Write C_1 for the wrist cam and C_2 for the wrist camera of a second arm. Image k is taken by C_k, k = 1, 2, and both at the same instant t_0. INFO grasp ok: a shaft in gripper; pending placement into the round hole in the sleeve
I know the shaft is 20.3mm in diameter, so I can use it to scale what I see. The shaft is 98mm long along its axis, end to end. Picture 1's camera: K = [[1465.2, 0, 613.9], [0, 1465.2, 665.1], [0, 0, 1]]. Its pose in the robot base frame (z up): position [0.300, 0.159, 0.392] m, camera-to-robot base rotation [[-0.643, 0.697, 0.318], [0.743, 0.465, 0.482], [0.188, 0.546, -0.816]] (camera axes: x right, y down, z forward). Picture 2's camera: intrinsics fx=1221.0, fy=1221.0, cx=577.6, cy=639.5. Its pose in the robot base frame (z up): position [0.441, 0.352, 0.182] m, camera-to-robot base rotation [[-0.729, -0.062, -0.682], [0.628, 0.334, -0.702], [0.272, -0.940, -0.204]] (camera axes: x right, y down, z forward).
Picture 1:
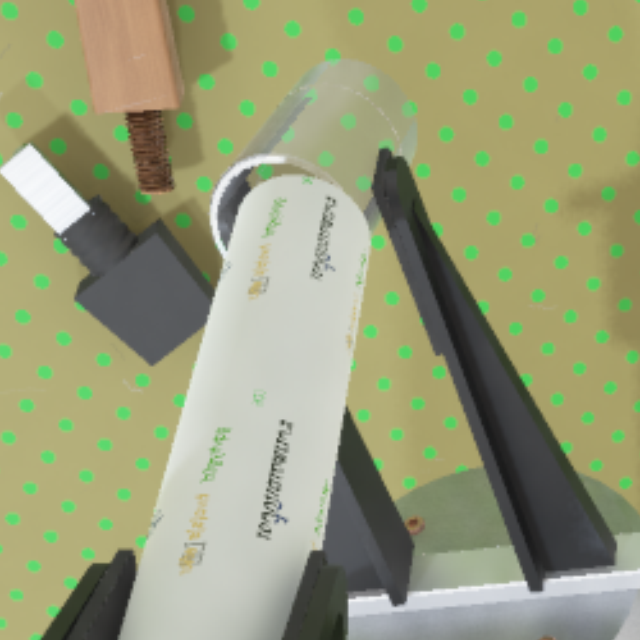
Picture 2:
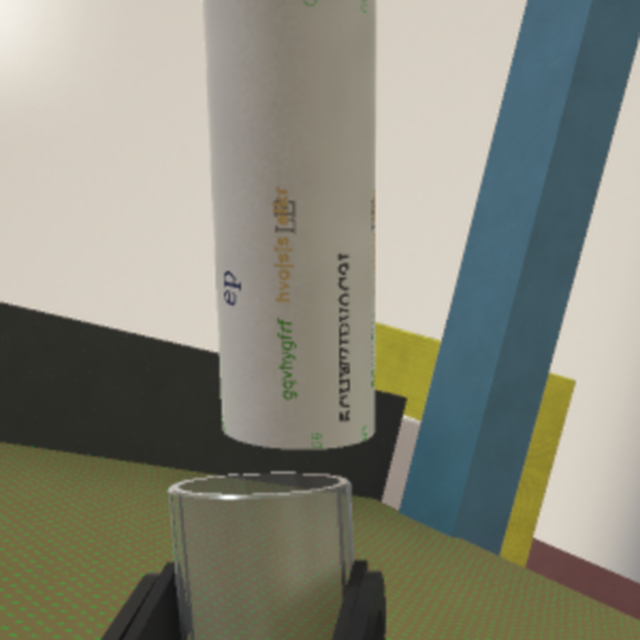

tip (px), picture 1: (303,235)
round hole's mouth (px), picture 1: (284,230)
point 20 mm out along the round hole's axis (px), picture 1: (249,283)
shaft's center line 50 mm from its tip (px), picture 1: (258,445)
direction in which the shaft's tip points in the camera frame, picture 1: [-0.02, -0.74, 0.67]
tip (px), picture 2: (299,428)
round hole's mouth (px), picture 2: (260,483)
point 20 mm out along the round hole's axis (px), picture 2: (249,333)
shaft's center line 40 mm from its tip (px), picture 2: (292,110)
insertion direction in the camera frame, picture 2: [0.00, 0.97, 0.26]
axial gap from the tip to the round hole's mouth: 7.3 mm
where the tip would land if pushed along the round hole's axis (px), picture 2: (302,481)
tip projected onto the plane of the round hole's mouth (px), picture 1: (315,217)
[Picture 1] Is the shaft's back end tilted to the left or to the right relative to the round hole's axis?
right
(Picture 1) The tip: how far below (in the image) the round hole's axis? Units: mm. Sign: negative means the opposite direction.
-2.3
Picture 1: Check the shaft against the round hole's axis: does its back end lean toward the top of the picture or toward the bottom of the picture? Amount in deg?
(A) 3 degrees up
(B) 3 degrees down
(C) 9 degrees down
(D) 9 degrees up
C
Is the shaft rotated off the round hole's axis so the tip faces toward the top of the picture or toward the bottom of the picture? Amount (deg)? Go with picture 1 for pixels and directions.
up, 9 degrees
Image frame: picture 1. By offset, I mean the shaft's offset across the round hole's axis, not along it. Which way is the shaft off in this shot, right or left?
It's off to the right.
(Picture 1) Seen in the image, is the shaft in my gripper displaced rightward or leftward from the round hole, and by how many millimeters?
Rightward, 5.2 mm
